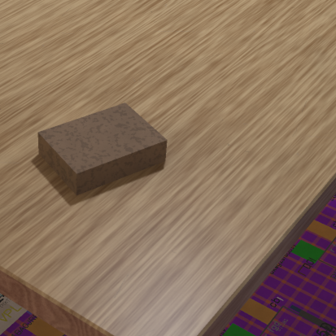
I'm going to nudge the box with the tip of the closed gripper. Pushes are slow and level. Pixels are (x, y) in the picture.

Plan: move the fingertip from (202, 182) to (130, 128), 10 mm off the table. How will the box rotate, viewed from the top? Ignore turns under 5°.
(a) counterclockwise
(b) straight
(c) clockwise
a
